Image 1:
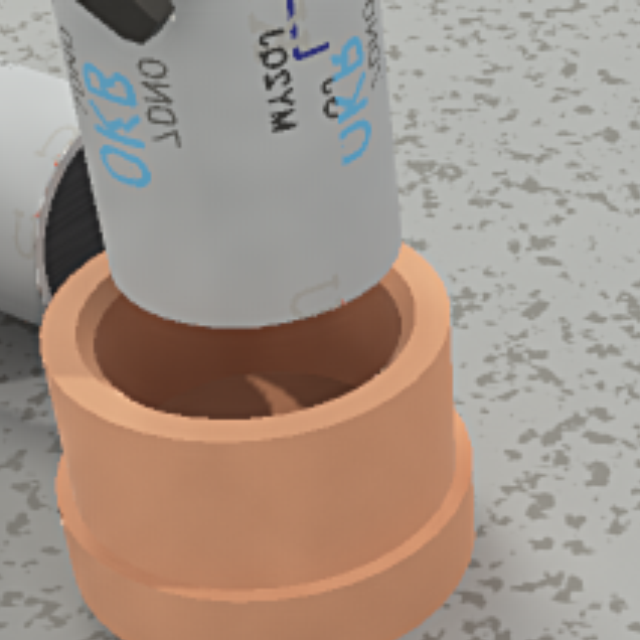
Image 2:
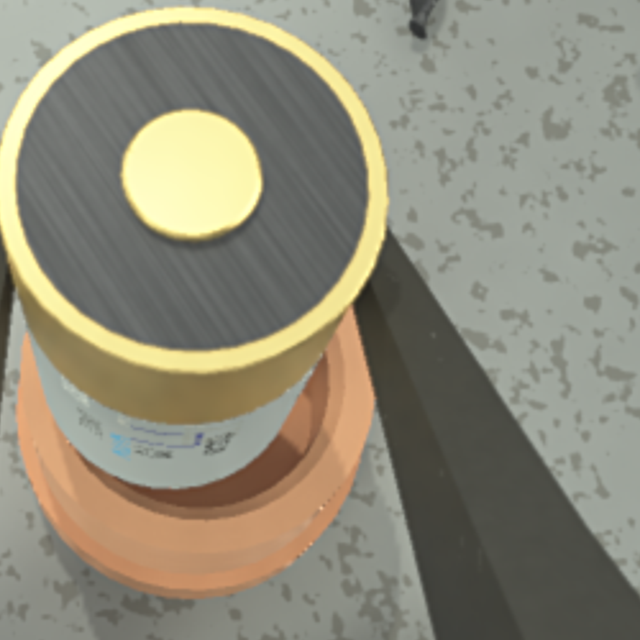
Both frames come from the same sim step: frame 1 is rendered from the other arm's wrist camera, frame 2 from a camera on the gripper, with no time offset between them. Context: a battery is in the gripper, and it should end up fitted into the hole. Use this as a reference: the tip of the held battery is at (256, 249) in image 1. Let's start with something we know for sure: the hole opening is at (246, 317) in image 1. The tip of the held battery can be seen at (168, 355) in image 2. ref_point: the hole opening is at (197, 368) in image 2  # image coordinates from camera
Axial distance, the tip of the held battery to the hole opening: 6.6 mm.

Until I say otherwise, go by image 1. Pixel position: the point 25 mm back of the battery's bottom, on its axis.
(223, 35)
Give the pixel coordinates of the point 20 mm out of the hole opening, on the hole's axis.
(225, 157)
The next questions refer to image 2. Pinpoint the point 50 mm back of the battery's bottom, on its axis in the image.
(185, 221)
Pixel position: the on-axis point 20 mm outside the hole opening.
(205, 322)
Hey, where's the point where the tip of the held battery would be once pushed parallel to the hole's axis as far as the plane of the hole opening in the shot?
(166, 369)
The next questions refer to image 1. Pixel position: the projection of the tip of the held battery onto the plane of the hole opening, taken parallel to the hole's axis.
(263, 299)
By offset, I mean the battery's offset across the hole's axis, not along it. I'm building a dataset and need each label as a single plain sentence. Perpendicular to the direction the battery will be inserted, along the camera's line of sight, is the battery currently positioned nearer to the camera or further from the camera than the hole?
It is positioned further from the camera.
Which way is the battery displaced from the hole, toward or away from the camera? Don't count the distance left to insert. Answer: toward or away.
away
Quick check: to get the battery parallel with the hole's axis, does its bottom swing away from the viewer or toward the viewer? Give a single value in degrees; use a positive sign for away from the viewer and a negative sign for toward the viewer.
1
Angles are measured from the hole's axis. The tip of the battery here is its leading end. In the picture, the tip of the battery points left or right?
right
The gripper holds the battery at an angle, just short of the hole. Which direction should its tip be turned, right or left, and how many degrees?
Left, 2 degrees
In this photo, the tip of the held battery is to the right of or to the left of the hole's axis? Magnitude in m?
Right, 0.002 m
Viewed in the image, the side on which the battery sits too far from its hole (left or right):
Right
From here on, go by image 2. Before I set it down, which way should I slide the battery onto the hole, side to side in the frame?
Right
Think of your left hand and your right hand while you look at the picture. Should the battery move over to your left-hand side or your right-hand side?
It should move over to the right-hand side.
